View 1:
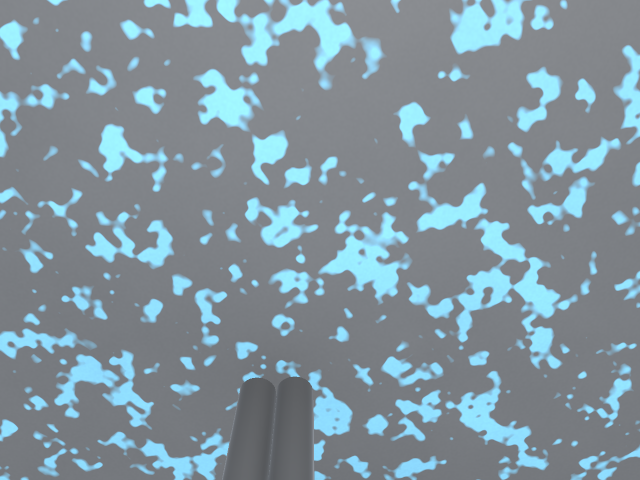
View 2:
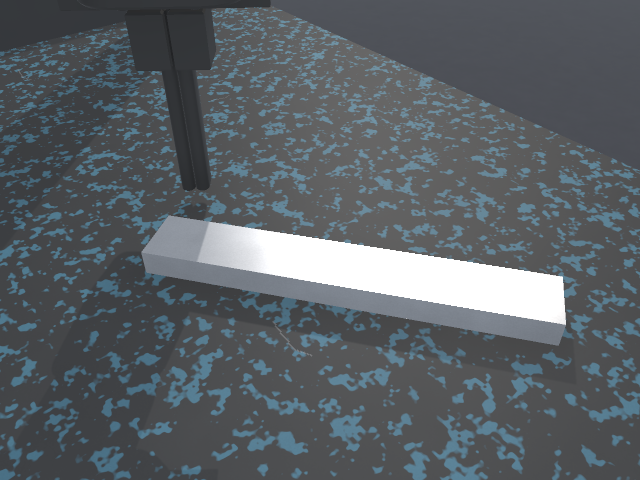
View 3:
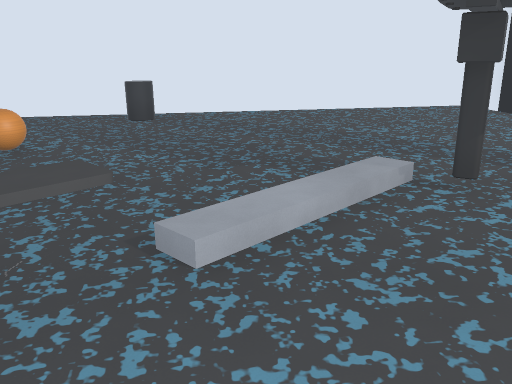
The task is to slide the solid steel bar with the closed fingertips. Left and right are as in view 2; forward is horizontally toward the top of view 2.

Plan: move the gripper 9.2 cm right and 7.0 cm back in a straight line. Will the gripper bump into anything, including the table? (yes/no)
yes
